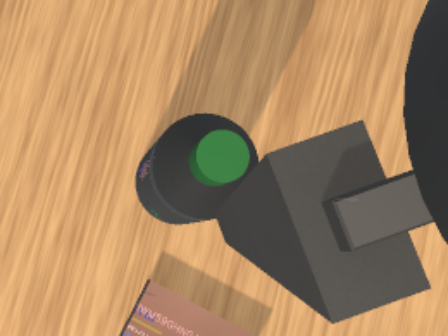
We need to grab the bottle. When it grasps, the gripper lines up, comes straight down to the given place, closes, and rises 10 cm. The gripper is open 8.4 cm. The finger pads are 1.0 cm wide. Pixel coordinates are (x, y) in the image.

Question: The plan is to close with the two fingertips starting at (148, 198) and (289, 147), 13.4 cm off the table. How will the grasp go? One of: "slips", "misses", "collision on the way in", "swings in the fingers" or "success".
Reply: success
